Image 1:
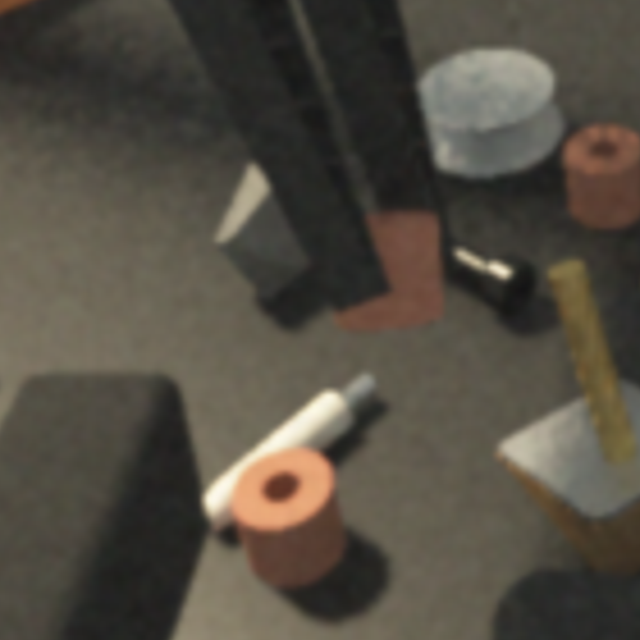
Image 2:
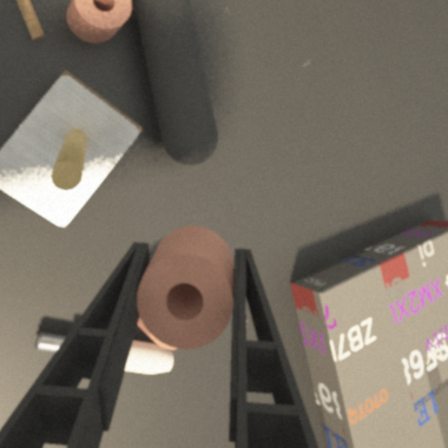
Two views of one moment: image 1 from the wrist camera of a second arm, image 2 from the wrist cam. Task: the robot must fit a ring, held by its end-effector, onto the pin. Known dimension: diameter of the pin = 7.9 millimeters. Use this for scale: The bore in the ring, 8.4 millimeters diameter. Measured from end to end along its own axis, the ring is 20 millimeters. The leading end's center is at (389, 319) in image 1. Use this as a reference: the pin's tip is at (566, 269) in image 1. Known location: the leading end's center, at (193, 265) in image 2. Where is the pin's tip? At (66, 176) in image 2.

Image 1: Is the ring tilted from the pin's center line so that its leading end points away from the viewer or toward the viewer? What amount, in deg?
toward, 12°
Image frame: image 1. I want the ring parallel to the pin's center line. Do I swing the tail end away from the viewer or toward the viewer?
toward
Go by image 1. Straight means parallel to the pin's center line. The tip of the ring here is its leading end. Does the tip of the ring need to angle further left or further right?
Further right
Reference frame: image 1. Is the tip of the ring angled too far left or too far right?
Too far left
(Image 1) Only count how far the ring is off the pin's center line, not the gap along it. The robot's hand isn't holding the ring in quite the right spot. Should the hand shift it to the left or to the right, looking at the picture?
It should shift it to the right.
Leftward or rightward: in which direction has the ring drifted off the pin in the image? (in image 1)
Leftward
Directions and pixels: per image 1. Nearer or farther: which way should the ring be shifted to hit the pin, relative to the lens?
Farther
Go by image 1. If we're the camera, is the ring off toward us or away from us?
toward us
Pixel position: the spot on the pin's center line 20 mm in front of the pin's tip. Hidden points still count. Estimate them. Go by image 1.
(540, 184)
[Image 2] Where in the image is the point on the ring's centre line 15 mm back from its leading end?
(187, 291)
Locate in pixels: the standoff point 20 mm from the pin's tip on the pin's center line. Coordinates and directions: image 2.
(59, 202)
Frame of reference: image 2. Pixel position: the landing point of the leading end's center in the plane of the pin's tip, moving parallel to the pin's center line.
(187, 250)
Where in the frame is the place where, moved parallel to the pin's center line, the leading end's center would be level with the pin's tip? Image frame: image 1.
(402, 356)
